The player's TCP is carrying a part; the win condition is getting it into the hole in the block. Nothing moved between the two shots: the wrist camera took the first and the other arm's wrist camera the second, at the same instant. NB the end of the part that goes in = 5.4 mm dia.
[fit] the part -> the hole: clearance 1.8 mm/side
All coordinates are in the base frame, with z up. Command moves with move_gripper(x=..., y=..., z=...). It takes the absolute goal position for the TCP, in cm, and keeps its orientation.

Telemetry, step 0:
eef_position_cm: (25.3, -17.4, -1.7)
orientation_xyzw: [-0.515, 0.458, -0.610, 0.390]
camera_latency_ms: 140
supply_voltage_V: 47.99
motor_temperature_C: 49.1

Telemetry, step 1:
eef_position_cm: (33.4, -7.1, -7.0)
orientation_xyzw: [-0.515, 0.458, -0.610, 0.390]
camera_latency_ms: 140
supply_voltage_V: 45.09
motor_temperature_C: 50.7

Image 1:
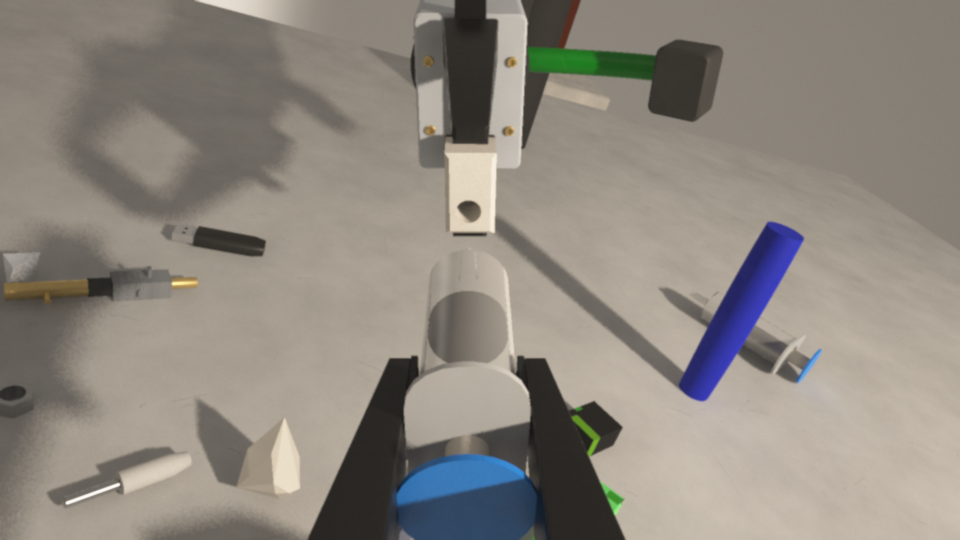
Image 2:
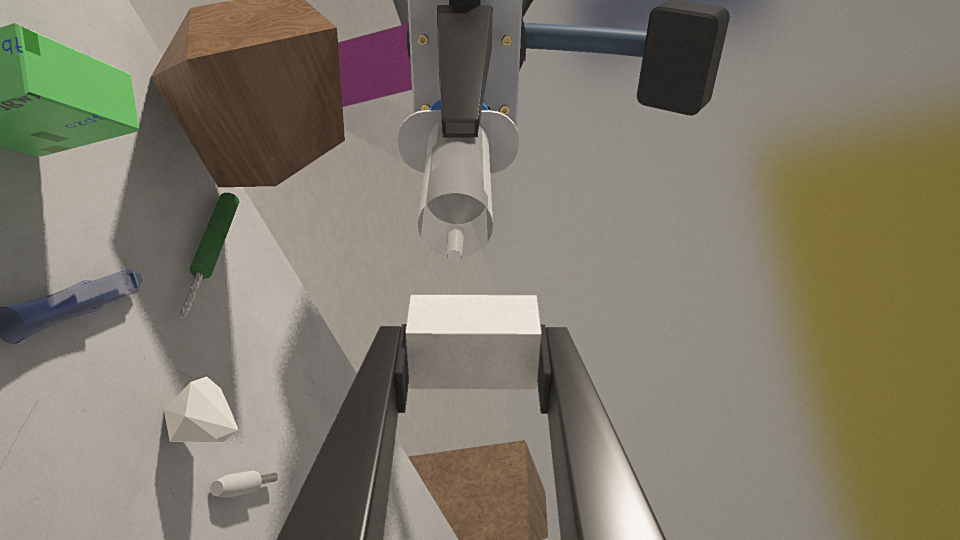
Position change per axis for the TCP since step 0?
(8.1, 10.3, -5.3)
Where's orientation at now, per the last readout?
[-0.515, 0.458, -0.610, 0.390]
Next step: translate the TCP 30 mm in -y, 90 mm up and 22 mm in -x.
move_gripper(x=31.2, y=-10.1, z=2.0)
